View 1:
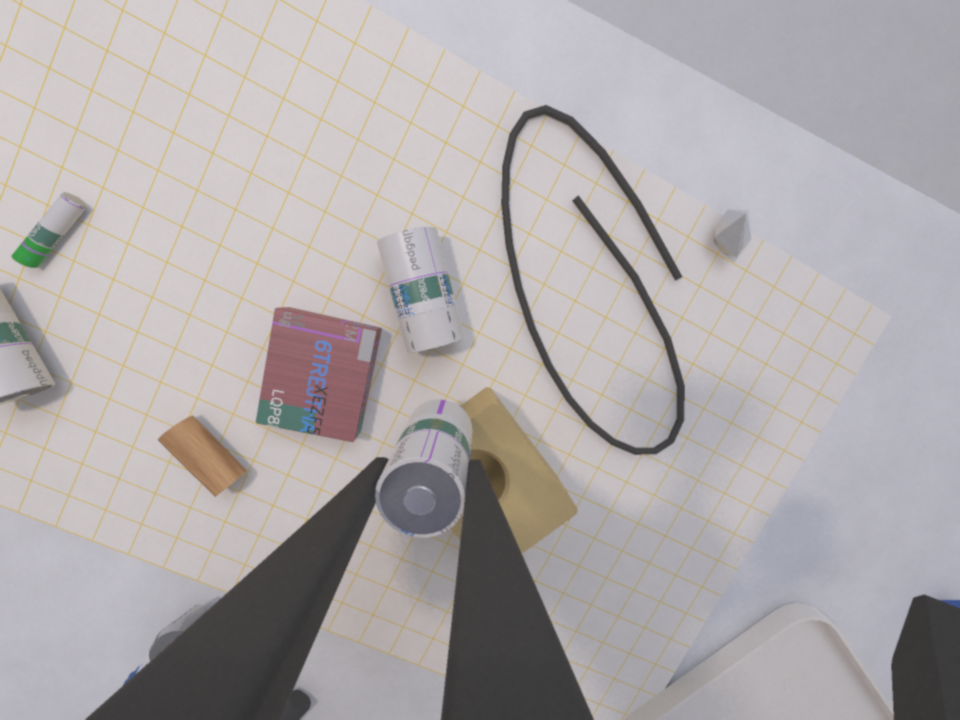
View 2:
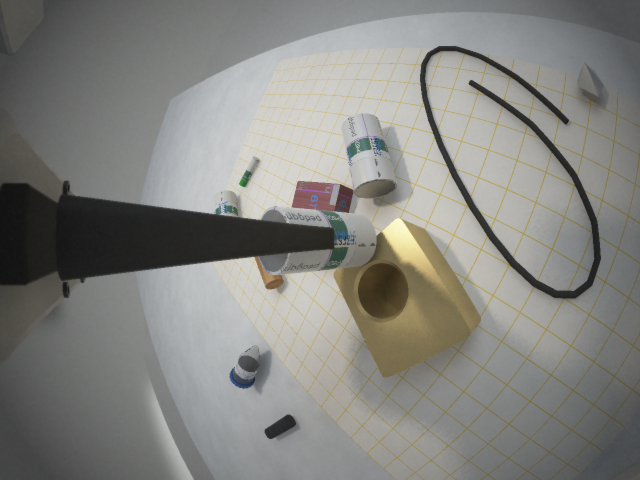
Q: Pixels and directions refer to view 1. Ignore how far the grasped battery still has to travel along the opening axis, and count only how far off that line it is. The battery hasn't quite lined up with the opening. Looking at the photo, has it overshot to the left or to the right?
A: It has overshot to the left.
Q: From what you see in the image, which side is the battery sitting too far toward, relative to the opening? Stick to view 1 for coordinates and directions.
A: The left
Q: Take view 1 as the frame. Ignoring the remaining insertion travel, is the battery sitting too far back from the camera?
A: No.
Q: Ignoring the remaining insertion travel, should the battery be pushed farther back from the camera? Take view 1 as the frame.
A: Yes.
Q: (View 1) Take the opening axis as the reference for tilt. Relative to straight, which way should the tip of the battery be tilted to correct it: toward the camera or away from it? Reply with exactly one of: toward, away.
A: away
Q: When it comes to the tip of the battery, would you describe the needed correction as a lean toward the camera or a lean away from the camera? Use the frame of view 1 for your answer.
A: Away
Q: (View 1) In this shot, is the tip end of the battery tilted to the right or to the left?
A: It's tilted to the right.
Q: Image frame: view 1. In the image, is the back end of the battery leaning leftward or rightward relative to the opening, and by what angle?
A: Leftward, 5.7°
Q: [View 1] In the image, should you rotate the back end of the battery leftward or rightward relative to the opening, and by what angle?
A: Rightward, 5.7°
